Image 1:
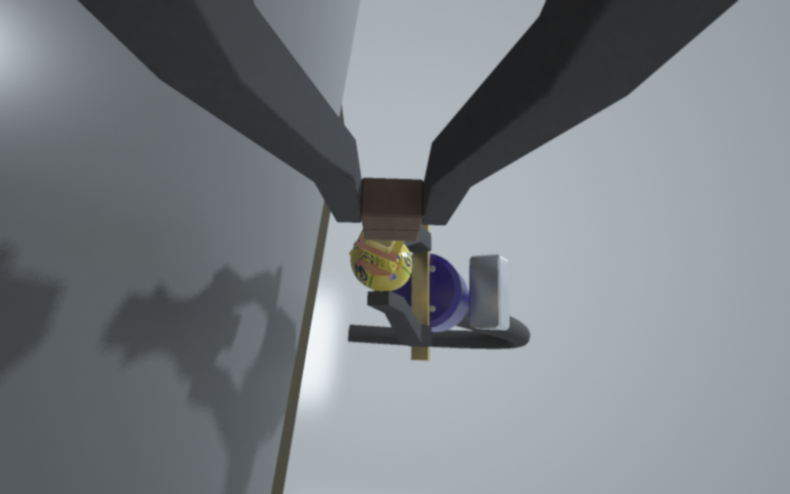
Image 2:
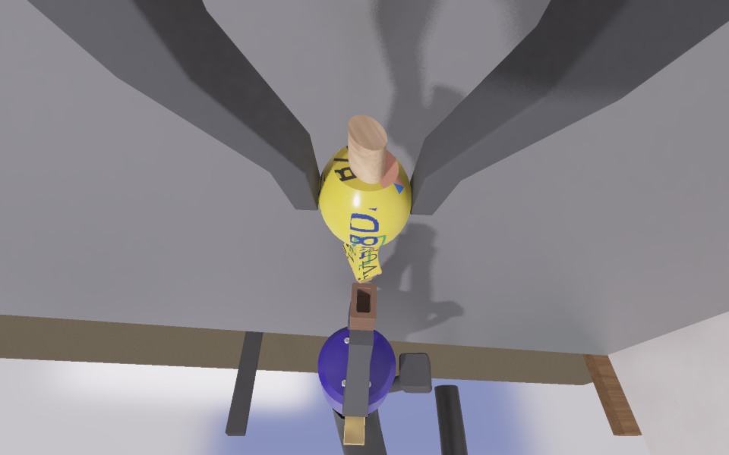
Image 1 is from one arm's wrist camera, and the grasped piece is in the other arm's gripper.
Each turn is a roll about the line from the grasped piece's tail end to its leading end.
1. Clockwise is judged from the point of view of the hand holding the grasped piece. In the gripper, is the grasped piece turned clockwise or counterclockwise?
counterclockwise
